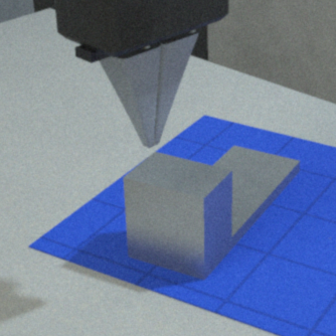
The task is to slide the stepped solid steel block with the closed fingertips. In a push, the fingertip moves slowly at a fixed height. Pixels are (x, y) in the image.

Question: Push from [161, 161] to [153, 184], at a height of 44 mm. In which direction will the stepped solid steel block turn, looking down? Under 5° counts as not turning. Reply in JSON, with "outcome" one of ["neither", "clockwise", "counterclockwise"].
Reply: {"outcome": "counterclockwise"}
